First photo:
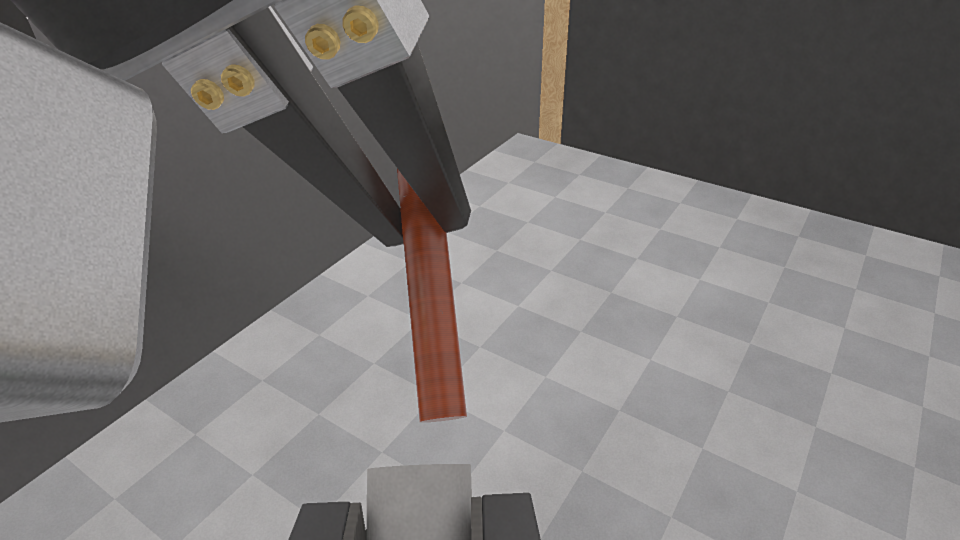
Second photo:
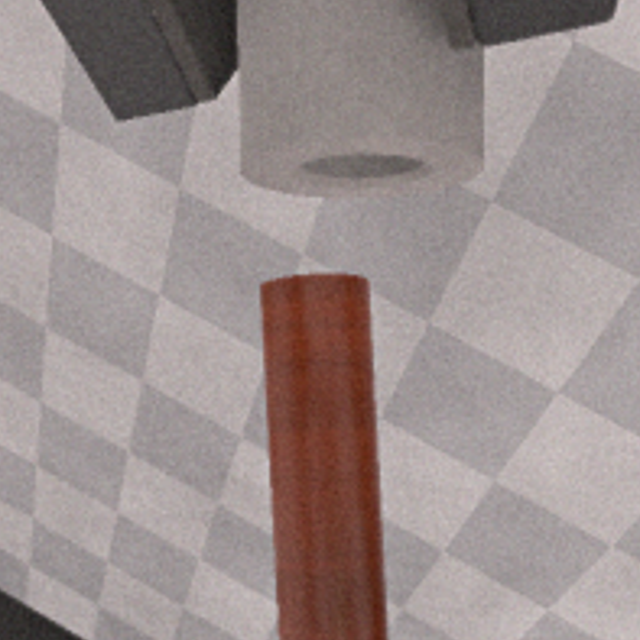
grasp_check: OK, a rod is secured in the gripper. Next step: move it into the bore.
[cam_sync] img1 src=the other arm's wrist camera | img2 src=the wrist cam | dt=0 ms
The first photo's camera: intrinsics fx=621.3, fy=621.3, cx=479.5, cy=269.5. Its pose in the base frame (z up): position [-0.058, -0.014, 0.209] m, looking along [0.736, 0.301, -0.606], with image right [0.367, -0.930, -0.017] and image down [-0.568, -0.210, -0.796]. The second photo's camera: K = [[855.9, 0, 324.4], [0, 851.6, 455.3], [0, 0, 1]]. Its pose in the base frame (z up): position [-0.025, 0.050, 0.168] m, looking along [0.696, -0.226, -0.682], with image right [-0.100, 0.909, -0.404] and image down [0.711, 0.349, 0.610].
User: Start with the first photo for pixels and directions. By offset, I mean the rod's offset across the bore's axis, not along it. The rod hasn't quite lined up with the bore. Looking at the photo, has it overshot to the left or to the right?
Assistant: It has overshot to the right.
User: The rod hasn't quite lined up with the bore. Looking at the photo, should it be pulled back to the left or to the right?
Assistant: It should be pulled back to the left.
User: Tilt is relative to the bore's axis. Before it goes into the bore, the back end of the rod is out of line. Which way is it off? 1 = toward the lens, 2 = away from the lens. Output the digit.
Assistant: 1
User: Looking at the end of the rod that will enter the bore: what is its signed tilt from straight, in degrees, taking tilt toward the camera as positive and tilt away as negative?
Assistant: -2°
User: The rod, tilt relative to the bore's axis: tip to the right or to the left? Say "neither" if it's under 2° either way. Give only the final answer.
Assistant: Right
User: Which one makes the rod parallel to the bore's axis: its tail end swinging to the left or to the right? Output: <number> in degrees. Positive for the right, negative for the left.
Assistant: 4
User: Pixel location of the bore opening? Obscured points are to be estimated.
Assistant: (419,467)
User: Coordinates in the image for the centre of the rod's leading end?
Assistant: (443,419)
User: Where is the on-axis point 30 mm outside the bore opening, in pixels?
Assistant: (417,324)
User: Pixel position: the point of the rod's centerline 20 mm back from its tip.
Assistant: (434,326)
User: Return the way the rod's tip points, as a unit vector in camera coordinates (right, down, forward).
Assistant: [0.12, 0.95, -0.29]
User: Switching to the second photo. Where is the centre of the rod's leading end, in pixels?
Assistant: (314,285)
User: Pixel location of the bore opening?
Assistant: (361,172)
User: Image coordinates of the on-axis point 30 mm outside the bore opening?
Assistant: (365,511)
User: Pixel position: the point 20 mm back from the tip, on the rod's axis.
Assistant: (326,502)
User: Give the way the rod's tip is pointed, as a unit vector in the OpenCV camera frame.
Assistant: [-0.05, -1.00, -0.01]
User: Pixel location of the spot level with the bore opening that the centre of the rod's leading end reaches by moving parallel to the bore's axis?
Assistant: (313,180)
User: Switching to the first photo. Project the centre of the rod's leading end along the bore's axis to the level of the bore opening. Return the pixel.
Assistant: (444,465)
